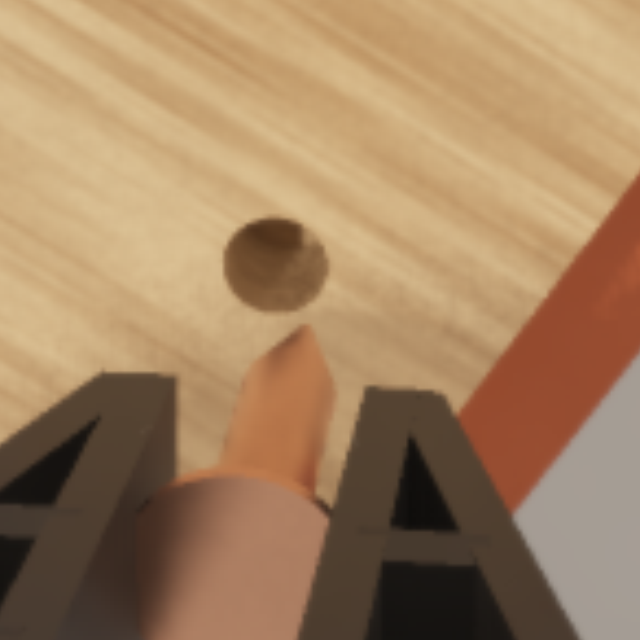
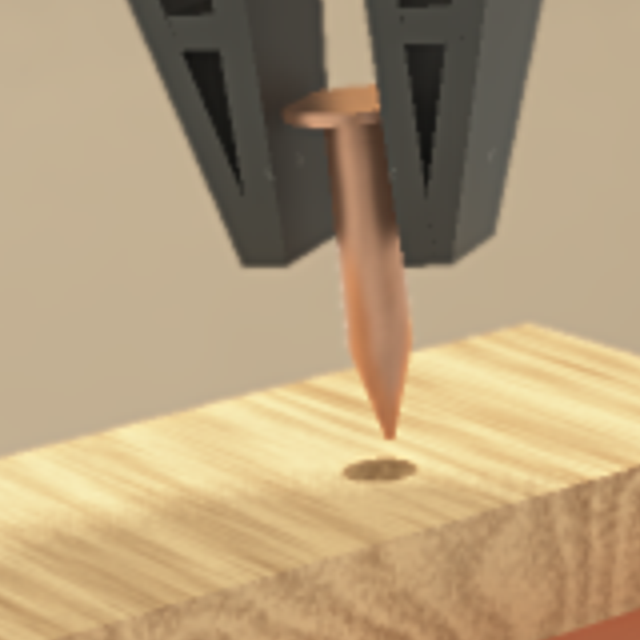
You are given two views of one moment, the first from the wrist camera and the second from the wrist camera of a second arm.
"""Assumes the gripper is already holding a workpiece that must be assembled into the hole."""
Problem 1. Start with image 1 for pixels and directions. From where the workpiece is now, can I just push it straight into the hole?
No. Tilt the workpiece's tail end 3 degrees right, pivoting on its tip. Shift the workpiece 2.5 mm left and 2.1 mm towards the camera. Then guide it straight in.

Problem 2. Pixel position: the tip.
(305, 330)

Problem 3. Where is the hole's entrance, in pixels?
(275, 265)

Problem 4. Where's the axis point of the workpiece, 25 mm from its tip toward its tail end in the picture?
(248, 543)

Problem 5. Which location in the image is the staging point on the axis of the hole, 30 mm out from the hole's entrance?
(228, 513)

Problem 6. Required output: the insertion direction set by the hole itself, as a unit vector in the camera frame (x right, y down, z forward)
[0.04, -0.39, 0.92]

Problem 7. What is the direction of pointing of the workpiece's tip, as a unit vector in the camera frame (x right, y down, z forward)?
[0.09, -0.39, 0.92]

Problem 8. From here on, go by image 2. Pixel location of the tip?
(390, 439)

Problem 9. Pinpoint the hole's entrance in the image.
(379, 470)

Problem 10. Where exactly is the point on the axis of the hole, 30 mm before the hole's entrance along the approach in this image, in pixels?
(360, 122)

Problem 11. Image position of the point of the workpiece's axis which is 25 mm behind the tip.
(359, 145)

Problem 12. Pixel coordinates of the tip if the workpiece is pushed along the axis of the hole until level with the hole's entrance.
(392, 481)

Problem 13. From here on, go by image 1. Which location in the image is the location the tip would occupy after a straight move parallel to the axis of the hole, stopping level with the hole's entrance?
(310, 303)

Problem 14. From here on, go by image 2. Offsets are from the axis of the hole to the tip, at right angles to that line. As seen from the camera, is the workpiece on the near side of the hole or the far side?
near

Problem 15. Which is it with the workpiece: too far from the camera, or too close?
Too close to the camera, 3.1 mm.
